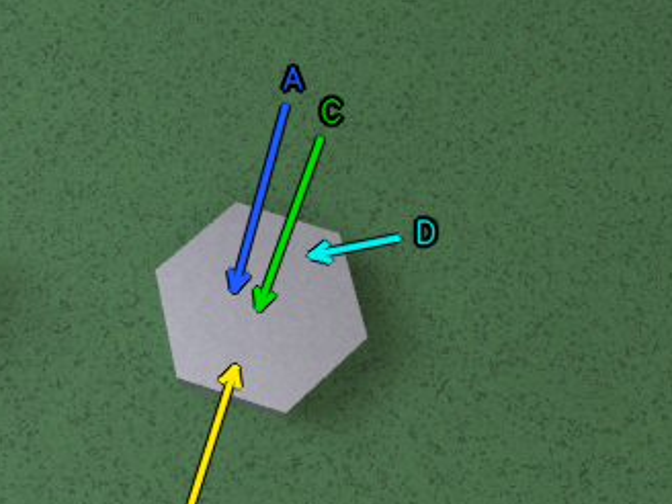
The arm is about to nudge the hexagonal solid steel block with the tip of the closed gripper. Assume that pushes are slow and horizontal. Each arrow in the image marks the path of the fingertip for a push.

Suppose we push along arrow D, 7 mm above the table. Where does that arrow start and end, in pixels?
From (397, 238) to (311, 255)

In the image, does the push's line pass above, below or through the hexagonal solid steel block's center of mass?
Above it

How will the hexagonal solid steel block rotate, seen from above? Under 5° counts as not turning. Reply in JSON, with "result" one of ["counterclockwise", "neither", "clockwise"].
{"result": "counterclockwise"}
